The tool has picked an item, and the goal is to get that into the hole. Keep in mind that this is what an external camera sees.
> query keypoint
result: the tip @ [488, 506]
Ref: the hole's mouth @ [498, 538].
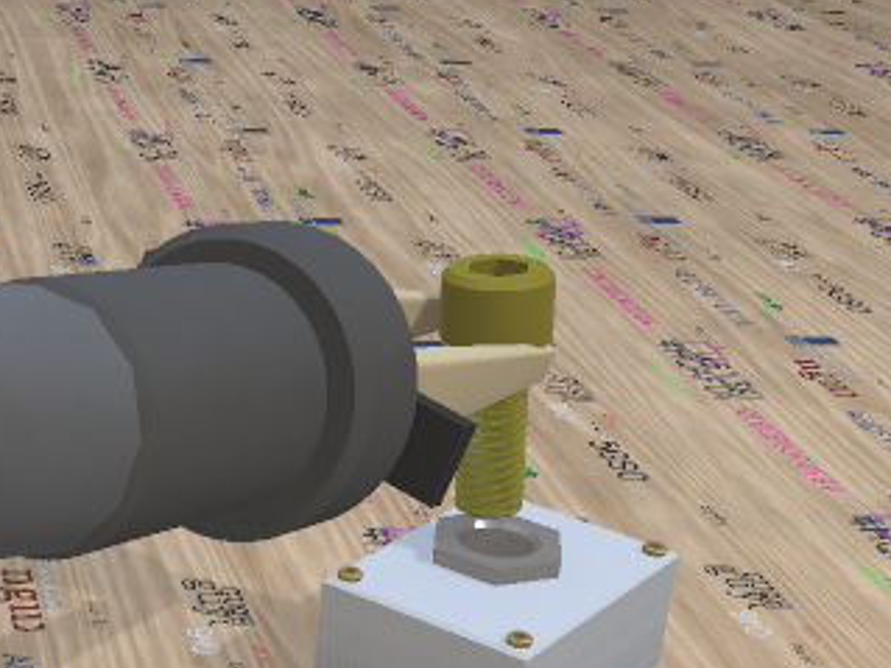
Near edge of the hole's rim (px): [495, 554]
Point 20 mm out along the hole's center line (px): [507, 475]
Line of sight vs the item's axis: 67°
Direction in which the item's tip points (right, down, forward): [0.05, 0.91, 0.42]
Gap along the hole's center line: 9 mm
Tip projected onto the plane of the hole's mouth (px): [484, 533]
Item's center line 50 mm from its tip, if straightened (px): [511, 342]
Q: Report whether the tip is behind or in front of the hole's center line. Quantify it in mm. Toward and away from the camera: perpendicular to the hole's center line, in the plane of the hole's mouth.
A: Behind, 2 mm
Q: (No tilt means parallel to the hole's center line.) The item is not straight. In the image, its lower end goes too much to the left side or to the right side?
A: right
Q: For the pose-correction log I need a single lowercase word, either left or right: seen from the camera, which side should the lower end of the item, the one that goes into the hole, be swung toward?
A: left
